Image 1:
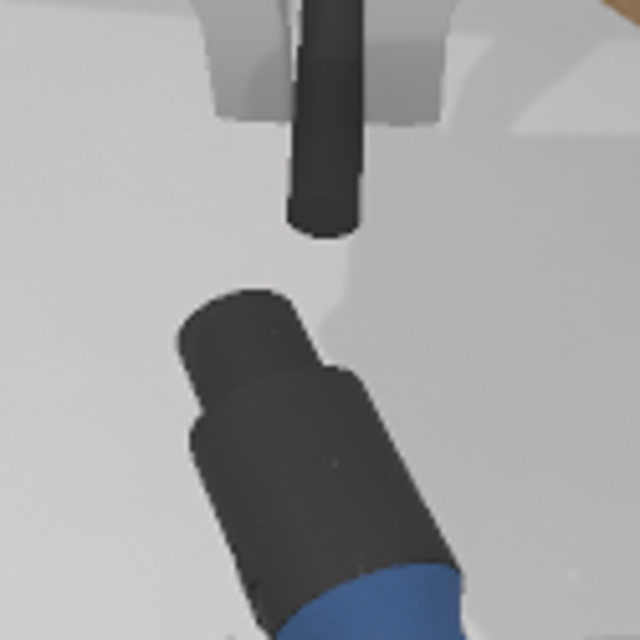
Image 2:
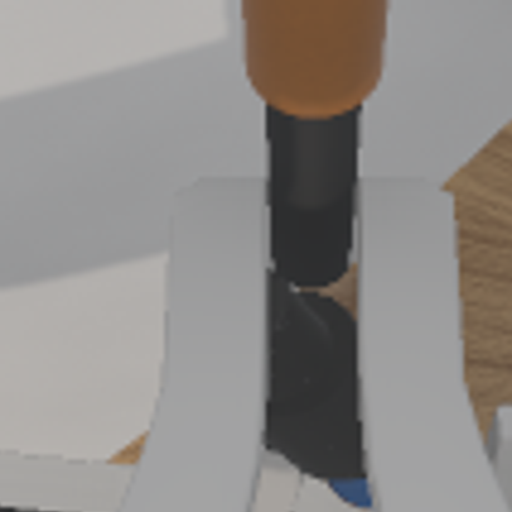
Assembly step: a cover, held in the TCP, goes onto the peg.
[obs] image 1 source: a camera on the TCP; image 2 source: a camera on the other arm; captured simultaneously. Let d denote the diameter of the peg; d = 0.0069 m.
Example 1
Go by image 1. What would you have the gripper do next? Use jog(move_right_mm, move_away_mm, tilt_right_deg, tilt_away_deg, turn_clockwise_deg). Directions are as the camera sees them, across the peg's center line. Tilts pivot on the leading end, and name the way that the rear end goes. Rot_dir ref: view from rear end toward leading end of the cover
jog(7.3, -0.3, -22, 8, 0)

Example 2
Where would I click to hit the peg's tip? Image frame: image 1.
(323, 218)

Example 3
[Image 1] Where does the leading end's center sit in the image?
(235, 328)

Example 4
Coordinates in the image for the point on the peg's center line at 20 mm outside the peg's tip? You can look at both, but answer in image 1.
(315, 404)

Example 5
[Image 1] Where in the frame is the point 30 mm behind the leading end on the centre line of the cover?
(364, 605)

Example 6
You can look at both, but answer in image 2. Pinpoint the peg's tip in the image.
(311, 255)

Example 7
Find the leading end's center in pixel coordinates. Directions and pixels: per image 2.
(232, 307)

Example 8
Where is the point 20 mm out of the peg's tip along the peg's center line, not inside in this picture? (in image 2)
(309, 332)

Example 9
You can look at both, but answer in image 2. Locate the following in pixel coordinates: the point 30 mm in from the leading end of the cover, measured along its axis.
(349, 418)

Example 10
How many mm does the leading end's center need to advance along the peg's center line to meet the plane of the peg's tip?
12.6 mm

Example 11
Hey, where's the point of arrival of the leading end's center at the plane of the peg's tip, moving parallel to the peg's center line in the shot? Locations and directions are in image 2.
(226, 257)

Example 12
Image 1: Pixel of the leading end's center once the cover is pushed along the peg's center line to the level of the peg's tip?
(245, 215)
